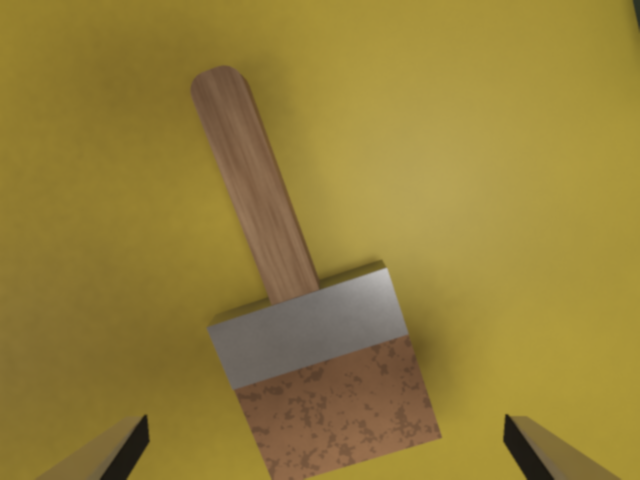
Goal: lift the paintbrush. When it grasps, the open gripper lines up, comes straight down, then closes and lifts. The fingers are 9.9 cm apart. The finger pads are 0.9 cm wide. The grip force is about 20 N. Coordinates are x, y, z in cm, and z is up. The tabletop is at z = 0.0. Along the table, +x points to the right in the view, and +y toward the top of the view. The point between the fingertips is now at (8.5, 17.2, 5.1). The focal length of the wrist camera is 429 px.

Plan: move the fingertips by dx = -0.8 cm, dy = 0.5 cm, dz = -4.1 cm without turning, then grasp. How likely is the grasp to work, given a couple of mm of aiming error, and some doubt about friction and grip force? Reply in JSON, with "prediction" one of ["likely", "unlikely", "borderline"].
{"prediction": "borderline"}
